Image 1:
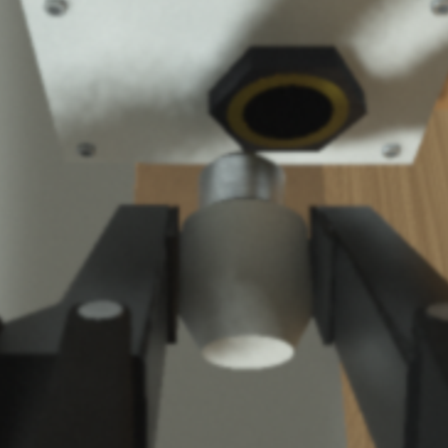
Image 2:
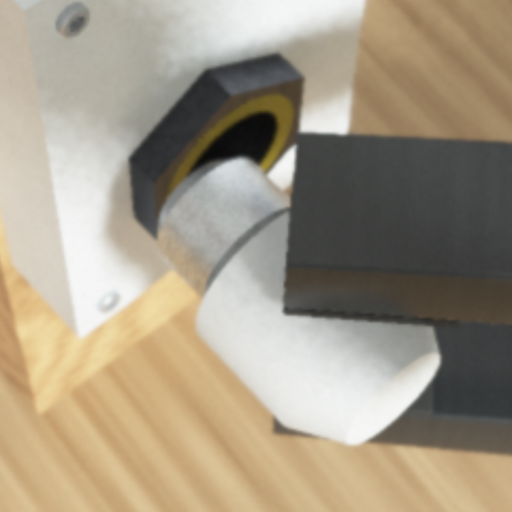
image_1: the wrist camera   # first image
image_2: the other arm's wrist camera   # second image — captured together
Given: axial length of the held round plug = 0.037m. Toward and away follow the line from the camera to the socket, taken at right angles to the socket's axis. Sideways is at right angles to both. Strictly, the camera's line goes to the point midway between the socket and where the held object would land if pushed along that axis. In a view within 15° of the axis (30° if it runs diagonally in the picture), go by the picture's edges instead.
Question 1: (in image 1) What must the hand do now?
Move the held round plug 9.3 mm right and 9.7 mm closer to the camera. Then slide it straight in.
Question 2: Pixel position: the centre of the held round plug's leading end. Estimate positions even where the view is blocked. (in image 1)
(241, 168)
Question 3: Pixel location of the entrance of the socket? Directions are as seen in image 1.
(287, 113)
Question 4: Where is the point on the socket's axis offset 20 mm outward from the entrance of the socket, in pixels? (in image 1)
(295, 205)
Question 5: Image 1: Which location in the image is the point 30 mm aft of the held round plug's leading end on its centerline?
(246, 314)
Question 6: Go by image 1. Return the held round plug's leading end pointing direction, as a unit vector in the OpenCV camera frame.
[0.02, -0.81, 0.58]
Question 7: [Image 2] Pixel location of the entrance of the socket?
(230, 160)
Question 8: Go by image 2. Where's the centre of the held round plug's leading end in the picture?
(194, 197)
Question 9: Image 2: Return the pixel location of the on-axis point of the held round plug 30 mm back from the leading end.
(355, 360)
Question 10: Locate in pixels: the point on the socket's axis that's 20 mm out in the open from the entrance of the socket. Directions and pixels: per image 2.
(330, 260)
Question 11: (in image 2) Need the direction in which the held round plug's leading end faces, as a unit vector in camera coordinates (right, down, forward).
[-0.66, -0.69, 0.31]
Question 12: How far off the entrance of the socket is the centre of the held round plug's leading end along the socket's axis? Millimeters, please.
5.4 mm
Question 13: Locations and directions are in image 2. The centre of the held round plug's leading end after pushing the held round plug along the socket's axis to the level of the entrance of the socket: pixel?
(167, 169)
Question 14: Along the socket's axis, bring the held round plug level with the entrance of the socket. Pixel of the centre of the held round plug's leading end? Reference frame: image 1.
(240, 146)
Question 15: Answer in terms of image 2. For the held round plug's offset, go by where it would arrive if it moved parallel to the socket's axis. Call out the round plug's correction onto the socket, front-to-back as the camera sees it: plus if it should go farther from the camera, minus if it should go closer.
+11.8 mm
